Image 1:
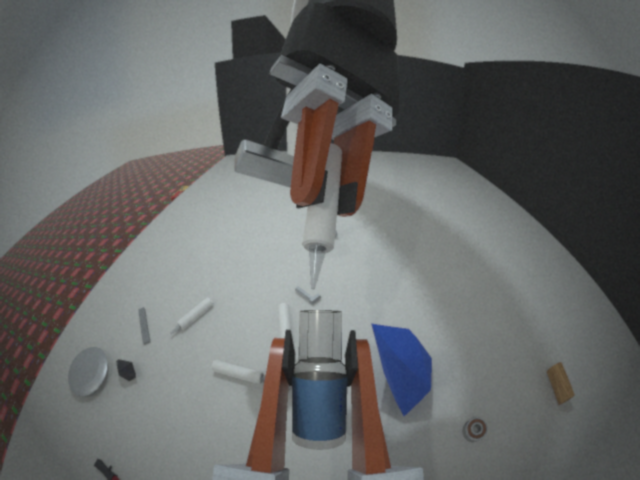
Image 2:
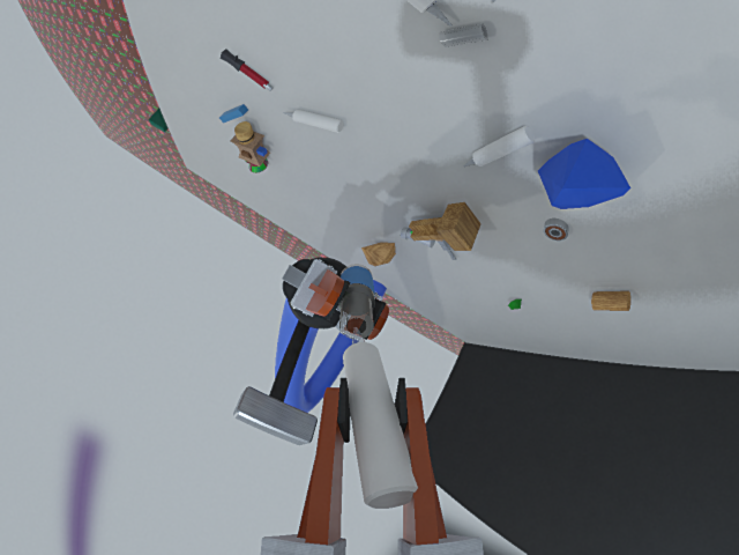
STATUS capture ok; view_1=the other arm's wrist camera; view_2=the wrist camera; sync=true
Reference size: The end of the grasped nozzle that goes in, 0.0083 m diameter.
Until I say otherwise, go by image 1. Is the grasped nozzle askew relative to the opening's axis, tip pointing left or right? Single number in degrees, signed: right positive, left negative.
-5

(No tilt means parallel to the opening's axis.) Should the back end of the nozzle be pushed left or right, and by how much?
Left, 5°

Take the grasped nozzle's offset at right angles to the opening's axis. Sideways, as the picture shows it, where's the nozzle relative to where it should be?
Too far left

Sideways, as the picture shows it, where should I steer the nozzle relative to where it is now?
Further right

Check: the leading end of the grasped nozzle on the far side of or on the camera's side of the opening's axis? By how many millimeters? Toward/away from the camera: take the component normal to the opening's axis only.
Far side, 4.8 mm

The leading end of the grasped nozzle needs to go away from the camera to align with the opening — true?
No

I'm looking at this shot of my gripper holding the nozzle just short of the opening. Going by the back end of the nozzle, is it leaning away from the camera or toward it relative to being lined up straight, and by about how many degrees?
Away from the camera, 4°

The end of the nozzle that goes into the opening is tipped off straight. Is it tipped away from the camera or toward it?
toward
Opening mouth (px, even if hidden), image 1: (320, 311)
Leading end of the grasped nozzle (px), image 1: (312, 288)
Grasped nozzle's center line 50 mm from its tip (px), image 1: (324, 192)
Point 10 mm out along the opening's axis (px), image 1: (321, 287)
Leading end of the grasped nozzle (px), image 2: (355, 328)
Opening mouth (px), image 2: (356, 326)
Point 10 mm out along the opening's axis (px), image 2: (356, 338)
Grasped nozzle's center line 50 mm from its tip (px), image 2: (373, 414)
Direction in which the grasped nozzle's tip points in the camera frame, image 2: [-0.15, -0.42, 0.90]
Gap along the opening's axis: 10.2 mm
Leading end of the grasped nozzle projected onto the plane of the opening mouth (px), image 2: (355, 316)
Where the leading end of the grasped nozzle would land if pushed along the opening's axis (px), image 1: (312, 312)

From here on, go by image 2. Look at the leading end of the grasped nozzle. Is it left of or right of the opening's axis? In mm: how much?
Left, 0.4 mm

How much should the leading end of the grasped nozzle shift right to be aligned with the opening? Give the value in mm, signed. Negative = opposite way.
0.4
